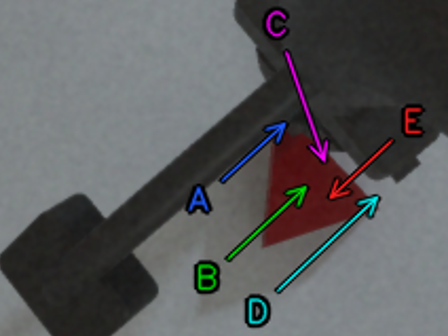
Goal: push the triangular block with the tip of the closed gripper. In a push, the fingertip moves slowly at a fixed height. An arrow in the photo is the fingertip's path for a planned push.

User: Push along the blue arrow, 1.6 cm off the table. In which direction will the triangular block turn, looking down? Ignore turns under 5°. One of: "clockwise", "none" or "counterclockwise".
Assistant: clockwise
